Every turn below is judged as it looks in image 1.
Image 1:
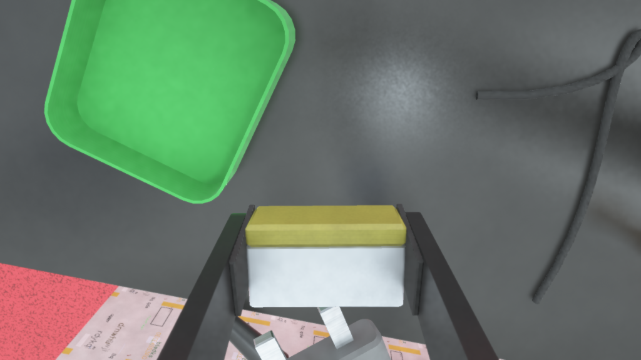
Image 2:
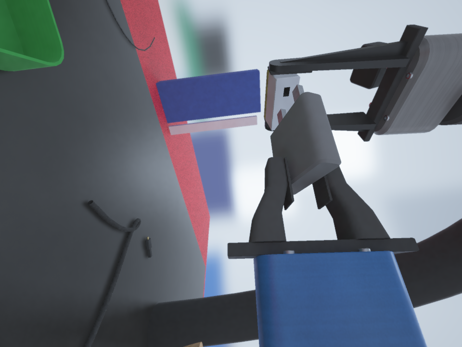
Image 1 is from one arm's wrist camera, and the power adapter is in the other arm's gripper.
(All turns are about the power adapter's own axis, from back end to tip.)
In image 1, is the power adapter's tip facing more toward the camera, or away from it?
Toward
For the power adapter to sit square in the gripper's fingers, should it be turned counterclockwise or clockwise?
Clockwise
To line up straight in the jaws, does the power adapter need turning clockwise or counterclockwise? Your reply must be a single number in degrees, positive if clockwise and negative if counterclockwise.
15.6
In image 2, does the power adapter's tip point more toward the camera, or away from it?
Away
